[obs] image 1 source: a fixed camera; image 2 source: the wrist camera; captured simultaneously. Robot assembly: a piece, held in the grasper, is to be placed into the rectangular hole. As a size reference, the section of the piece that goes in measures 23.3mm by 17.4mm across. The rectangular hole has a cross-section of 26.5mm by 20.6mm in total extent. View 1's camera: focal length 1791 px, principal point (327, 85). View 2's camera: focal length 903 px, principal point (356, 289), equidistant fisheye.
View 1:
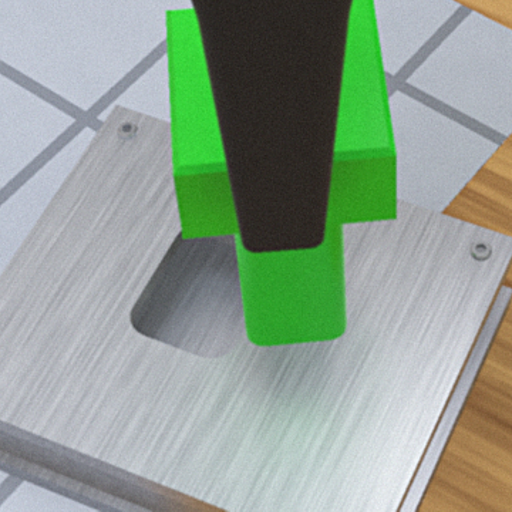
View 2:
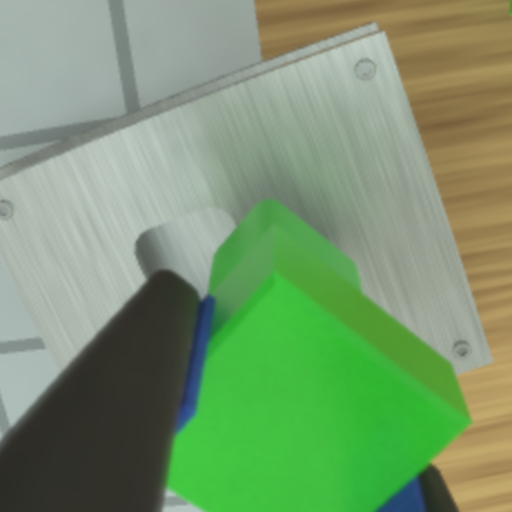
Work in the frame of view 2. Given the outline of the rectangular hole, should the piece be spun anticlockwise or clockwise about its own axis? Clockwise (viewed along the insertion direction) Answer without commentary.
Clockwise

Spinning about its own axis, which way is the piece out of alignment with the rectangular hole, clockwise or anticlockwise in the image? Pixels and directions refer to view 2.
It's out anticlockwise.

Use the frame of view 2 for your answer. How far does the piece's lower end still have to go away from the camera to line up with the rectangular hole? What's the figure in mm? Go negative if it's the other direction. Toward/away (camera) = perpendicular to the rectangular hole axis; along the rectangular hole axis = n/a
+8.6

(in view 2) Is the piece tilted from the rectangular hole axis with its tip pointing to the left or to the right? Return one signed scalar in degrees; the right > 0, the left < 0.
-1

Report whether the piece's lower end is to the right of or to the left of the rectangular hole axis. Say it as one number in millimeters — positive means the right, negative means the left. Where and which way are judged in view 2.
+15.3

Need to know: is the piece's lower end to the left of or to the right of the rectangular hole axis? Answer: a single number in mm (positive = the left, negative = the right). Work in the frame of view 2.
-15.3

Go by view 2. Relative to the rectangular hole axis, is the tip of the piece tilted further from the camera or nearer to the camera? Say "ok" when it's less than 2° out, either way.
ok

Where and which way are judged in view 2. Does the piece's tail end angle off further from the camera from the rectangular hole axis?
Yes
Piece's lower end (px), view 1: (292, 286)
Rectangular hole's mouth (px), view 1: (205, 289)
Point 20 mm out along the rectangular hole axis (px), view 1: (197, 222)
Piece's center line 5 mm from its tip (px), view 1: (291, 270)
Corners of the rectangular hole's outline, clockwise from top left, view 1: (187, 217), (287, 252), (224, 365), (120, 326)
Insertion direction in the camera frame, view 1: [0.01, 0.66, 0.75]
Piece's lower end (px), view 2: (285, 266)
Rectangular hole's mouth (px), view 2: (201, 279)
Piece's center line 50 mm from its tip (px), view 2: (290, 414)
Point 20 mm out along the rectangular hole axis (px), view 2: (192, 322)
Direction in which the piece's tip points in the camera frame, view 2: [-0.08, -0.41, 0.91]
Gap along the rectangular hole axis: 10.3 mm
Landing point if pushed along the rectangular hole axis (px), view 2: (285, 247)
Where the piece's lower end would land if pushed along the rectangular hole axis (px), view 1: (294, 319)

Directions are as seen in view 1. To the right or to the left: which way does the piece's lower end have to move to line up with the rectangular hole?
Left

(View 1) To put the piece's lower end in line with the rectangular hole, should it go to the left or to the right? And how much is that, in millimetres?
Left, 15.5 mm
